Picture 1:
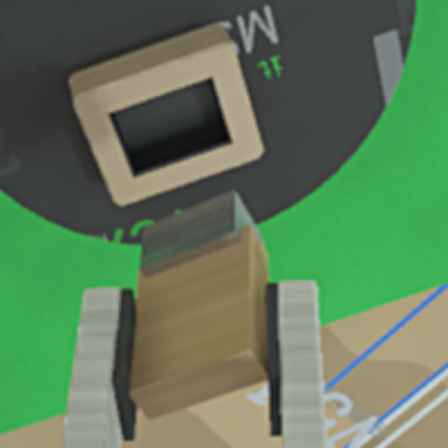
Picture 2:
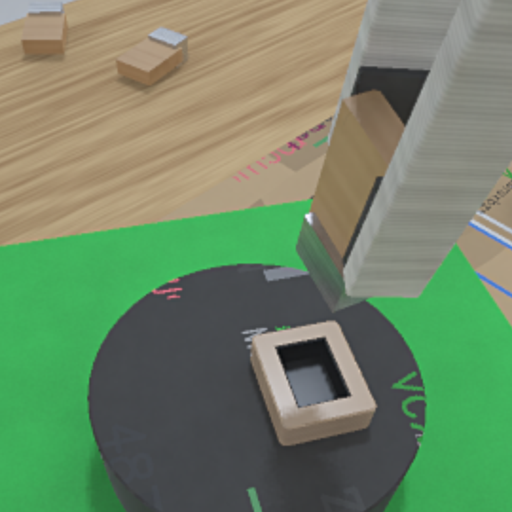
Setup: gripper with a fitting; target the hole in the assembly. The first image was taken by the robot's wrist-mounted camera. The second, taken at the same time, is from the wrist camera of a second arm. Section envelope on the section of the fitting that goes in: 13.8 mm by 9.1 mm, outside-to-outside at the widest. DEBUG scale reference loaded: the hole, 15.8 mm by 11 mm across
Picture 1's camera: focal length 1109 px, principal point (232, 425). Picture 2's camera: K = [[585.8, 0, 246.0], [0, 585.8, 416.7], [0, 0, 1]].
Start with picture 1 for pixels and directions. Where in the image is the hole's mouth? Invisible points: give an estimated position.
(171, 128)

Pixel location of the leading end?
(204, 231)

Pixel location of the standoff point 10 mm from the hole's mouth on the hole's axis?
(182, 162)

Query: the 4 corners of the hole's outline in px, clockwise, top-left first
(111, 115), (210, 80), (229, 142), (135, 175)

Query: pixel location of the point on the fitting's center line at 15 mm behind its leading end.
(201, 304)

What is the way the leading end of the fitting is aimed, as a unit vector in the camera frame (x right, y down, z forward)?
[0.01, -0.74, 0.68]

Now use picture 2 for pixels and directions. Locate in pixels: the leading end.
(335, 273)

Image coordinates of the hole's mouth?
(312, 370)

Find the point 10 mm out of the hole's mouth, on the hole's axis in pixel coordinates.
(318, 340)

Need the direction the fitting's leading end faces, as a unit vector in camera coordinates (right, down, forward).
[-0.10, 0.35, 0.93]

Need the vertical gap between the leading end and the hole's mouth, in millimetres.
27.9

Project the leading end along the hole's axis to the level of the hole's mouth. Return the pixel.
(313, 370)

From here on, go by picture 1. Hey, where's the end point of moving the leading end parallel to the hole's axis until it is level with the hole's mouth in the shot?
(173, 130)

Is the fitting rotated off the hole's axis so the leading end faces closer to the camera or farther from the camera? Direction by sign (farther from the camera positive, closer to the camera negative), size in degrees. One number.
-1.0

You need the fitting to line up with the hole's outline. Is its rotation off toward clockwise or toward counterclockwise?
It's off toward counterclockwise.

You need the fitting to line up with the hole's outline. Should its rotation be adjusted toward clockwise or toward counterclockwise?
It should be adjusted toward clockwise.

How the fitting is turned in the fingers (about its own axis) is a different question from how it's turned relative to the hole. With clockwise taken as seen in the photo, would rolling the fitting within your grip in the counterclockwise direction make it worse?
Yes

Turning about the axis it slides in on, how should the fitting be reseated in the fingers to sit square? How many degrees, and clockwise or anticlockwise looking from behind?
23.1 degrees clockwise
